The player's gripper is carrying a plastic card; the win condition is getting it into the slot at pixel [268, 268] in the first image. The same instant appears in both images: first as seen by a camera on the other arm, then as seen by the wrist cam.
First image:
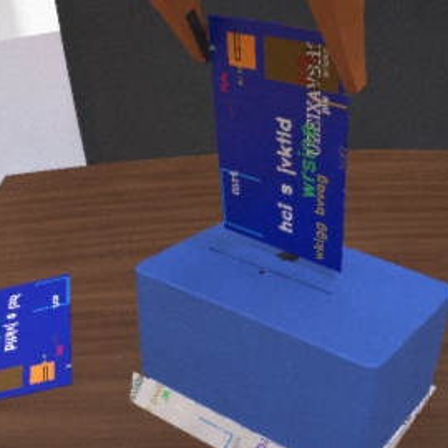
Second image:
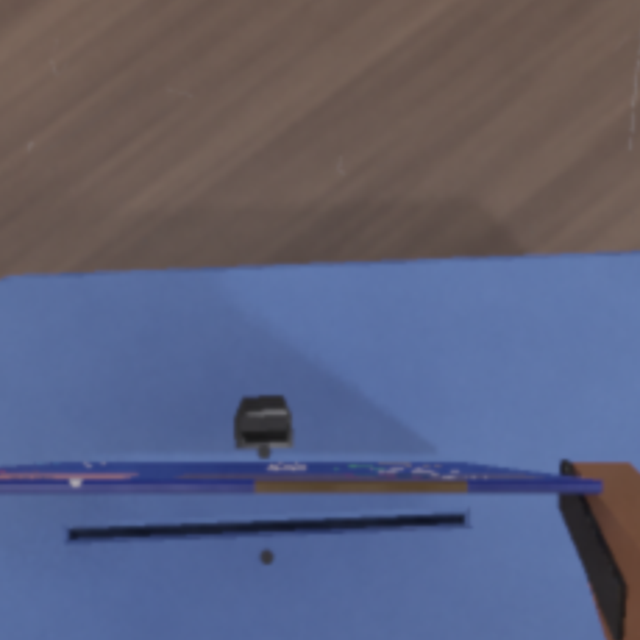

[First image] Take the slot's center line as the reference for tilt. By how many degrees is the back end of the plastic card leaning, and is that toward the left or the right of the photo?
5°, toward the left.
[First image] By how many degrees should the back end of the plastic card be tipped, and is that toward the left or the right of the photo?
5°, toward the right.
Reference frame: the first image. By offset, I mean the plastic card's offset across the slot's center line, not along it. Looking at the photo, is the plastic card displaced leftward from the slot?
No
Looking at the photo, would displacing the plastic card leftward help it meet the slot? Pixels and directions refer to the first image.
Yes
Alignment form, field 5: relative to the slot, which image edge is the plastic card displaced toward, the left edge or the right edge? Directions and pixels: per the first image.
Right edge
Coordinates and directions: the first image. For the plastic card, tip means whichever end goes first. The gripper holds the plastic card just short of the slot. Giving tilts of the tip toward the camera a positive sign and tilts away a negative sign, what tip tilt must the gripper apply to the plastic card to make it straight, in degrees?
+8°
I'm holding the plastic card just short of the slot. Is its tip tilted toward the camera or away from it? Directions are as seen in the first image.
Away from the camera.
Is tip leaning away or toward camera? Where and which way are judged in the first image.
away
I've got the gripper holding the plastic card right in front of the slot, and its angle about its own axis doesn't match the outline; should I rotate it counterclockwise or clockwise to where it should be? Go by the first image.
Rotate it 2° counterclockwise.
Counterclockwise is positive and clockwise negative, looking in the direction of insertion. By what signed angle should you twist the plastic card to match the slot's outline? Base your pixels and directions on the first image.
+2°
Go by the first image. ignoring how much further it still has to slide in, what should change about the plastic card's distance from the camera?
make it closer
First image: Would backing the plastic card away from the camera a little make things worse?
Yes
